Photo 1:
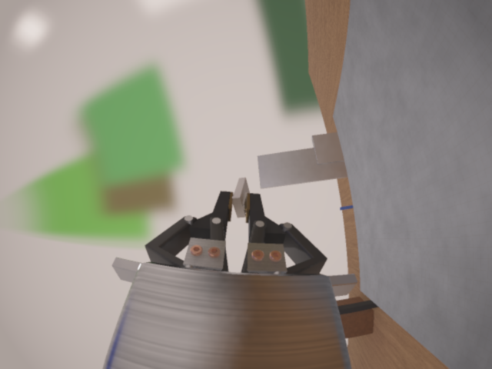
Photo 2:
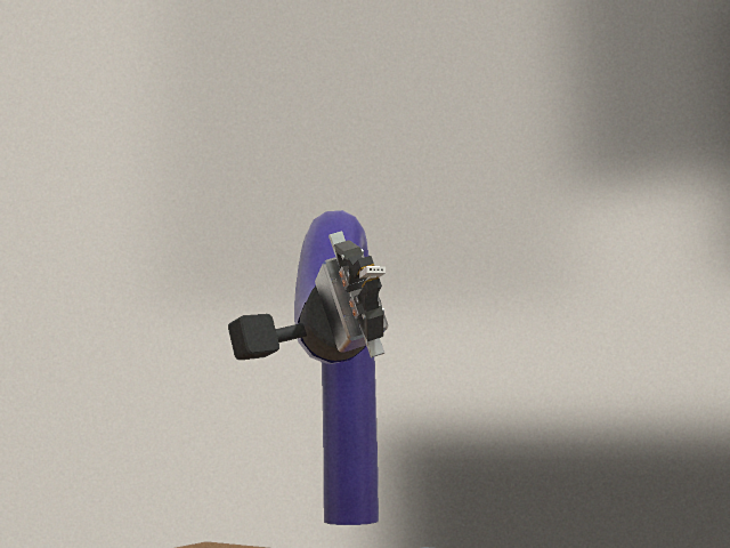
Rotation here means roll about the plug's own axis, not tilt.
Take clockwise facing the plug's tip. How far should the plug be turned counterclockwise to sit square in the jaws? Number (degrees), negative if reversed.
+18
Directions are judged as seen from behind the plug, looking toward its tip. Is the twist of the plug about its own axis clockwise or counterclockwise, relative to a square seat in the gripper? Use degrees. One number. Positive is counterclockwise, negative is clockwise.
+18
